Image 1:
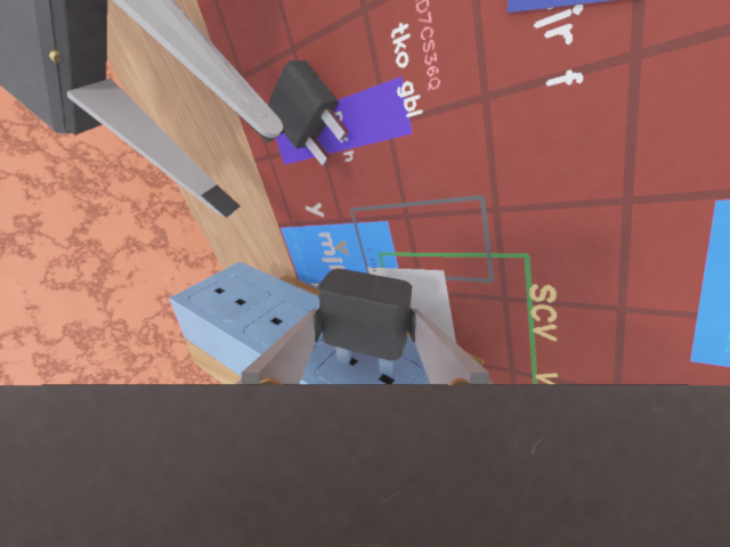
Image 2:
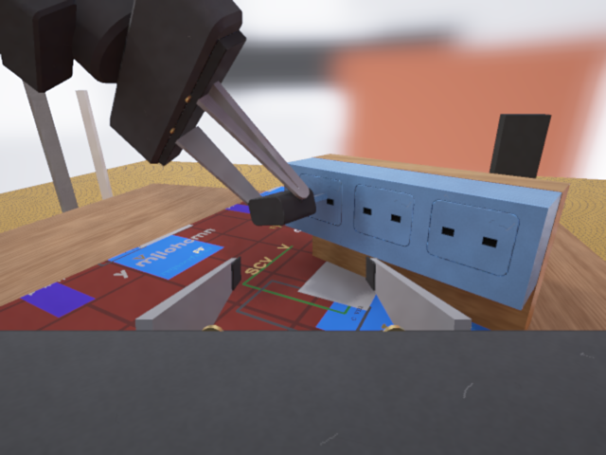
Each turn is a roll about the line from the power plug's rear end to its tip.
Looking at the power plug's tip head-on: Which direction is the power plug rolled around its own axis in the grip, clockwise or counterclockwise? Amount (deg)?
19° counterclockwise

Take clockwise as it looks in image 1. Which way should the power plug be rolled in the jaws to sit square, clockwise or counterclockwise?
counterclockwise

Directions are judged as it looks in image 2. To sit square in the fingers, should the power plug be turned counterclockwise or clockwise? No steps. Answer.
counterclockwise

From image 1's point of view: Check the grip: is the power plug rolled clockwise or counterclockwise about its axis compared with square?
clockwise
